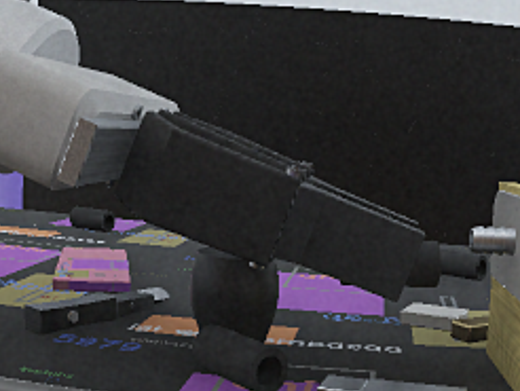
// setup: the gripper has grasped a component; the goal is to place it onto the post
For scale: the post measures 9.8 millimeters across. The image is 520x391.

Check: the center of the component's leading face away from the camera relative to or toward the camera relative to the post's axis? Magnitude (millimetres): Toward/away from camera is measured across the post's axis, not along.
Hard to tell from this view: somewhere between 12.0 mm toward and 4.0 mm away. A closer look or another angle would help.

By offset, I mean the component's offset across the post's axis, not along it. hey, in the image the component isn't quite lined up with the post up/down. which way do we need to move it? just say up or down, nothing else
up

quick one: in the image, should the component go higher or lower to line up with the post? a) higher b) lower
a

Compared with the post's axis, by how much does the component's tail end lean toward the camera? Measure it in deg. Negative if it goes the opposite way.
2

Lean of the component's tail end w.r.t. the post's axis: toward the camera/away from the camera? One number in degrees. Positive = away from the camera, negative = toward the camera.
-2

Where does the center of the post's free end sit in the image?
[471, 239]

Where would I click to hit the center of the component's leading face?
[436, 264]

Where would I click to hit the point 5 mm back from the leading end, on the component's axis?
[421, 263]

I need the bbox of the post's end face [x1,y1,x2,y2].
[469, 228, 473, 251]

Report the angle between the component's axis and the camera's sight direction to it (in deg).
79

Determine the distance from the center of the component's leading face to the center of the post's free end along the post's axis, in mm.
10.8

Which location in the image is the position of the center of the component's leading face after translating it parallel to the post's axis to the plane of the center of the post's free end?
[469, 265]
